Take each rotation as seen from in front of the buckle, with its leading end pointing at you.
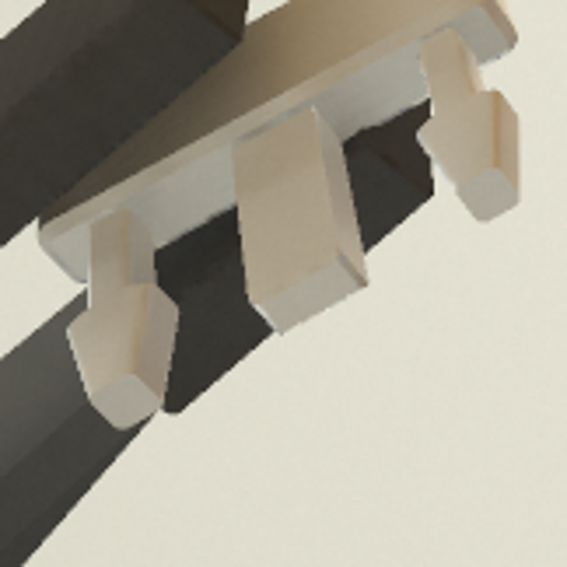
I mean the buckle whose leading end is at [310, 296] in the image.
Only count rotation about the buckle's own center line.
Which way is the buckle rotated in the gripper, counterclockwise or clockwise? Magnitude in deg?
14° clockwise
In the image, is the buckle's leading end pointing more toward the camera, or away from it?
Toward
